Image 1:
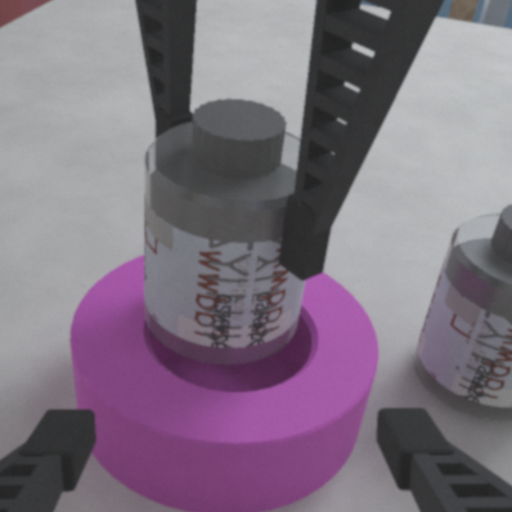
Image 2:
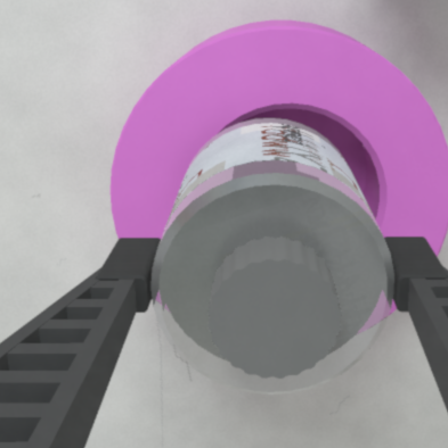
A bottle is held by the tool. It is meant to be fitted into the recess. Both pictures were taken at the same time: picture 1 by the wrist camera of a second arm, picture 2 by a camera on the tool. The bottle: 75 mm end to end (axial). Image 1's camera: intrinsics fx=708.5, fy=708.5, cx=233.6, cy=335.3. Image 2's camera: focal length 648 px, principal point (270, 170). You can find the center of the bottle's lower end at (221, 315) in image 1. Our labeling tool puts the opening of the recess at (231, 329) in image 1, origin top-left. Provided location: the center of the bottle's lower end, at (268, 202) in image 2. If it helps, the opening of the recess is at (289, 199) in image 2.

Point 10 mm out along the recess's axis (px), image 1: (233, 308)
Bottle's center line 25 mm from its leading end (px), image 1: (226, 258)
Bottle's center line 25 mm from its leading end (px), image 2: (270, 231)
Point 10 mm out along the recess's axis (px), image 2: (289, 210)
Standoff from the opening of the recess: 2.3 mm
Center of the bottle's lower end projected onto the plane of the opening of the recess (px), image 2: (268, 199)
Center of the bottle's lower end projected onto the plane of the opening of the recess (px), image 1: (220, 320)
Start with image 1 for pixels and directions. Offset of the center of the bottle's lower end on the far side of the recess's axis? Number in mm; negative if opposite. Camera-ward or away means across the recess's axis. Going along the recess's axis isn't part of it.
5.0
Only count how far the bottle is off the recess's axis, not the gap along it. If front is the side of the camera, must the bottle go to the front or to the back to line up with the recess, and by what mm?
To the front, 5.0 mm.
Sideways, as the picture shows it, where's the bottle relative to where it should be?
Too far left
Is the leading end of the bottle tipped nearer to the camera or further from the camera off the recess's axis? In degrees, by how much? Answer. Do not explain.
1° further
